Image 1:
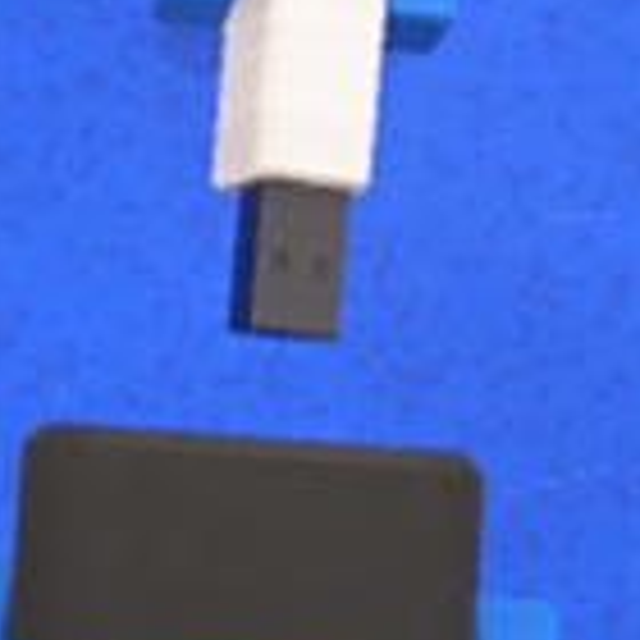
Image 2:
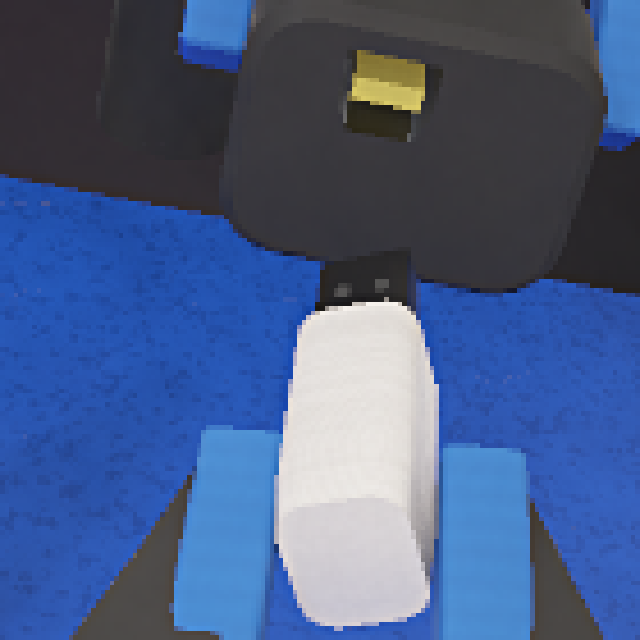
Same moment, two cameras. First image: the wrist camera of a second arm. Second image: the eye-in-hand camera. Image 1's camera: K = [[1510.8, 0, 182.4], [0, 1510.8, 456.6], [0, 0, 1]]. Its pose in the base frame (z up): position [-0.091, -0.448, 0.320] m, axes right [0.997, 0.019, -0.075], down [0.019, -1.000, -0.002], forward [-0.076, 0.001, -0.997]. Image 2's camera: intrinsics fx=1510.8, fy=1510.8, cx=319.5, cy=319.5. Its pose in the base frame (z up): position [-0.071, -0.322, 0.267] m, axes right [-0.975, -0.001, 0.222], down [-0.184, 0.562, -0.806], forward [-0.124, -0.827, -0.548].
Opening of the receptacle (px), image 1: [299, 442]
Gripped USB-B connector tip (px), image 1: [275, 336]
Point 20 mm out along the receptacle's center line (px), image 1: [319, 170]
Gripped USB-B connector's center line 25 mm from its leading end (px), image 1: [302, 34]
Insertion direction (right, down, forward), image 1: [-0.07, 1.00, -0.03]
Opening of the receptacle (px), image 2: [387, 98]
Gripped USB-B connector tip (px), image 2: [374, 288]
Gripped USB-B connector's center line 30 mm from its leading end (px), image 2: [358, 501]
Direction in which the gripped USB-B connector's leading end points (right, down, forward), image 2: [0.07, -0.55, 0.83]
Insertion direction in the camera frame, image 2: [0.06, -0.58, 0.82]
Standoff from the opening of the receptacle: 9 mm
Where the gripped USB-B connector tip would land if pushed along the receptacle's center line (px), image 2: [377, 234]
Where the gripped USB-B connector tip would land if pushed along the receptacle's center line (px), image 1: [266, 447]
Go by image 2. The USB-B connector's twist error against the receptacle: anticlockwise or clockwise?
The twist error is anticlockwise.
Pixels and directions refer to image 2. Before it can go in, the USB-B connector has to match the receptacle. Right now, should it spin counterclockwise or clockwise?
clockwise
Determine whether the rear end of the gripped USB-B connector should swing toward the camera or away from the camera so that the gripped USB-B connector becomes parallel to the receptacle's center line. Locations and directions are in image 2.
Away
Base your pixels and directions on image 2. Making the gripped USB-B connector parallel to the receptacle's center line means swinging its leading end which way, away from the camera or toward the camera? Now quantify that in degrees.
Toward, 2.0°
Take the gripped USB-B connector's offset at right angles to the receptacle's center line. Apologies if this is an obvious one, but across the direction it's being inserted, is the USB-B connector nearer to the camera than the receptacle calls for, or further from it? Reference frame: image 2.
further
